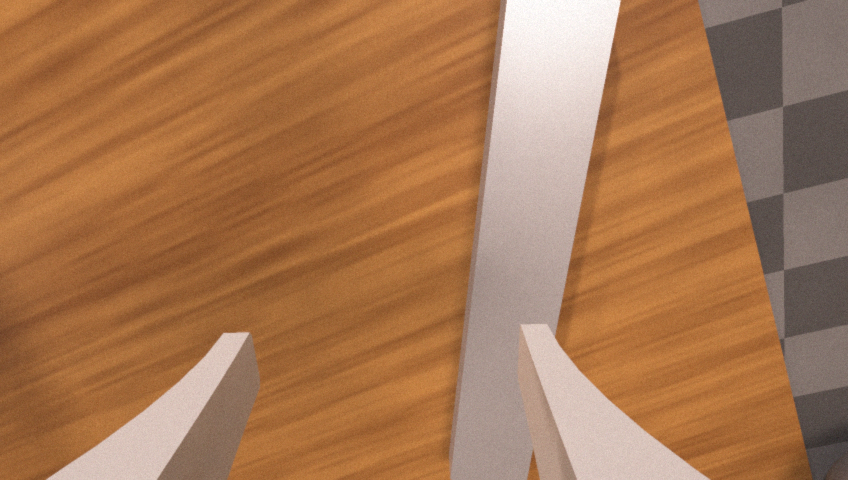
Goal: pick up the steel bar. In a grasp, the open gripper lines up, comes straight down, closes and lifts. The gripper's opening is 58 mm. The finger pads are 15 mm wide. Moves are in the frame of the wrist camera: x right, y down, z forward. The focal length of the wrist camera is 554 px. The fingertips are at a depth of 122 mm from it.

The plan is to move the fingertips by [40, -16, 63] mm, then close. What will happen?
It's held firmly, and lifts cleanly.
